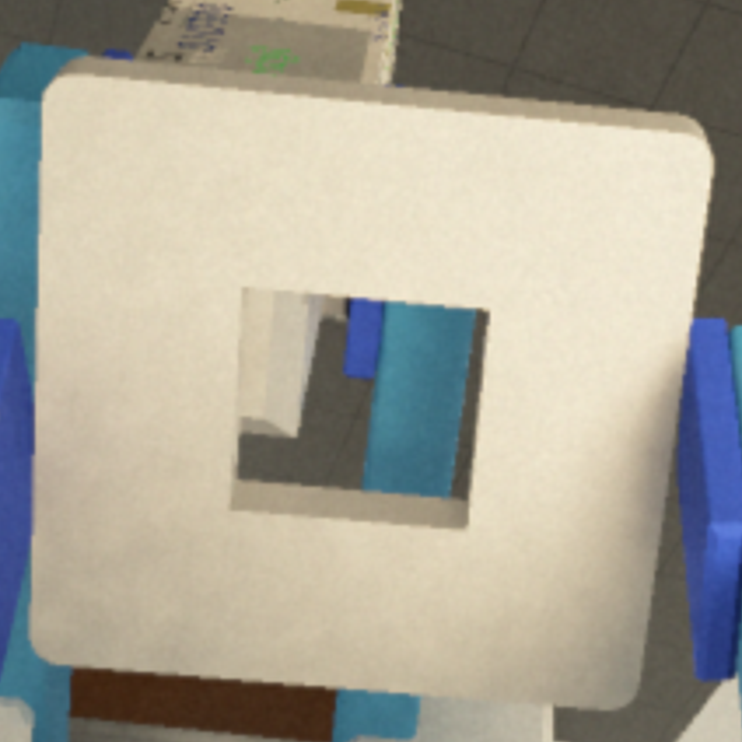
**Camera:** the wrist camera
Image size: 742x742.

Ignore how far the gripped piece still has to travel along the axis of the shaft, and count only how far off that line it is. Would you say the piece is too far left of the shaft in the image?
No

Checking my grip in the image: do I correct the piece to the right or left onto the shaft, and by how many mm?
Left, 10 mm

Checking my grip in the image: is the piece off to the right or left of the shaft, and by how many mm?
Right, 10 mm

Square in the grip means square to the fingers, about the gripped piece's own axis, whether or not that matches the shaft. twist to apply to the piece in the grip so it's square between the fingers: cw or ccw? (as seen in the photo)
ccw

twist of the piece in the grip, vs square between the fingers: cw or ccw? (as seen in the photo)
cw

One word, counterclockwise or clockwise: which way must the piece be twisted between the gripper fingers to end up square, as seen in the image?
counterclockwise
